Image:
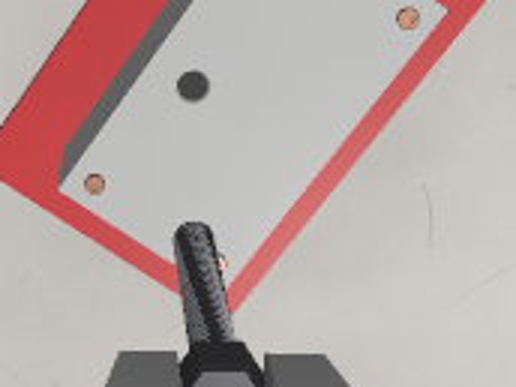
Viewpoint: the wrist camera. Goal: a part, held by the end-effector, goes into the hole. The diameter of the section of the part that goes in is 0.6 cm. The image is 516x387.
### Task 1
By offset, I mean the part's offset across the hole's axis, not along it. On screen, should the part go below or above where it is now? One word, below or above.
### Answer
above
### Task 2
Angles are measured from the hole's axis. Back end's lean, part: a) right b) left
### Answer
a
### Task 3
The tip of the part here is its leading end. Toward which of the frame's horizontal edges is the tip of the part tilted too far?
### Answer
Toward the top edge
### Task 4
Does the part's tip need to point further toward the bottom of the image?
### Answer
Yes
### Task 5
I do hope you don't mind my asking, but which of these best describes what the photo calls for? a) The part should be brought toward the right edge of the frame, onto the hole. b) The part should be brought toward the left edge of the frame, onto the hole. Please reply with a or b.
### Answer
a
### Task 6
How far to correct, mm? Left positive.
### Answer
-5 mm
